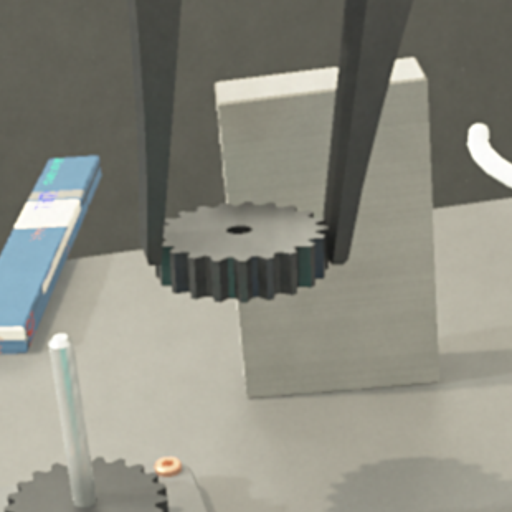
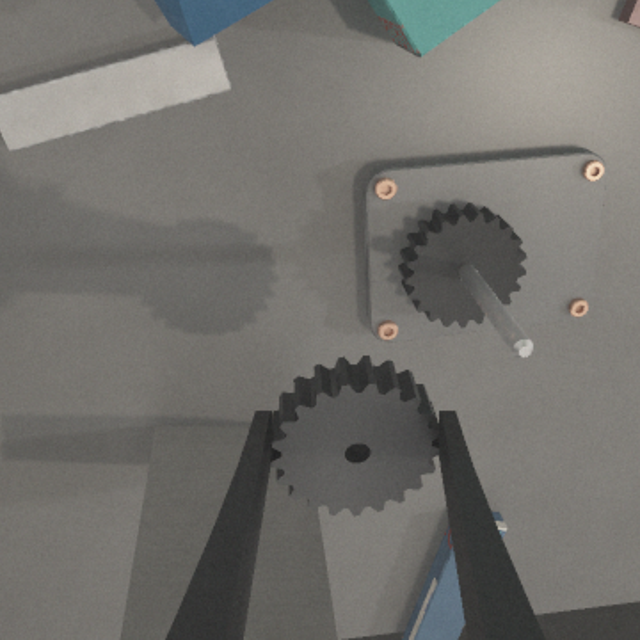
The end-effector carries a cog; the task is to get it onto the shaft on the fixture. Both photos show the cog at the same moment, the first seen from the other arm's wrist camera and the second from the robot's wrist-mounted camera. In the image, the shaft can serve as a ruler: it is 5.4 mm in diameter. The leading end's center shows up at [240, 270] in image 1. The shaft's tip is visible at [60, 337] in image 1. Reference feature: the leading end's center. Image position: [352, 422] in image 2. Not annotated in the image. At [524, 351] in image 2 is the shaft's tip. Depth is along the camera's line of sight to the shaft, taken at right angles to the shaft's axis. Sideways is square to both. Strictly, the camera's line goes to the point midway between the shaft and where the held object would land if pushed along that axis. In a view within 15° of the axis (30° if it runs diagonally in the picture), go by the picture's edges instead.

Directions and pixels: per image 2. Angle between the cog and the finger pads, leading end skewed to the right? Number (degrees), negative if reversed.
-6
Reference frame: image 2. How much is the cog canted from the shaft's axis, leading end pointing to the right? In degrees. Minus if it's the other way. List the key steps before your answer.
Leading end at [352, 422]
10 mm back along its center line: [357, 455]
If it were straight, that would be at [360, 453]
The difference has a component of 3.4 px to the left
At about 4.64 px/mm, that's 3.4 / 4.64 = 0.7 mm
Its tail end leans asin(0.7 / 10) = 4° that way, so its leading end points to the right
So: 4
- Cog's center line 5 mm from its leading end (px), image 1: [239, 249]
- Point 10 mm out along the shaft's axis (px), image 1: [54, 296]
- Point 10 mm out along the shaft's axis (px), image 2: [543, 376]
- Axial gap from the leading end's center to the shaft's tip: 3.3 mm
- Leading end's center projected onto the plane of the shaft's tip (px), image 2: [350, 413]
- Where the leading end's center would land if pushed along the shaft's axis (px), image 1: [242, 283]
